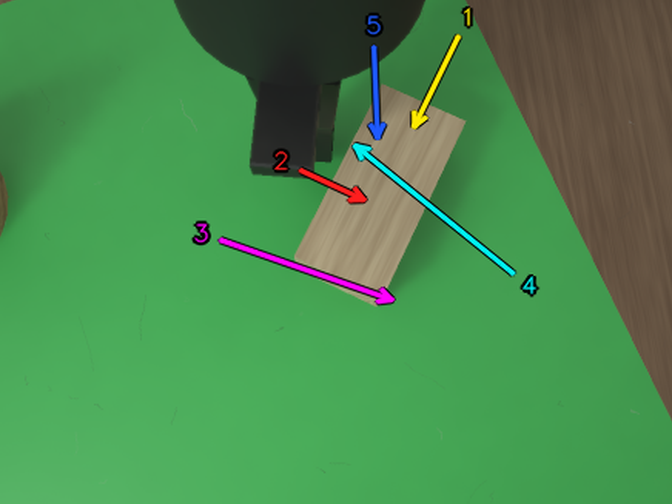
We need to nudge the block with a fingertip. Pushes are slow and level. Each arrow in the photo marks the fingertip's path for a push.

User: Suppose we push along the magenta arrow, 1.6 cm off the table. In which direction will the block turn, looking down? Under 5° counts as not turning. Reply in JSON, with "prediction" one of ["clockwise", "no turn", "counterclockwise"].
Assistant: {"prediction": "counterclockwise"}
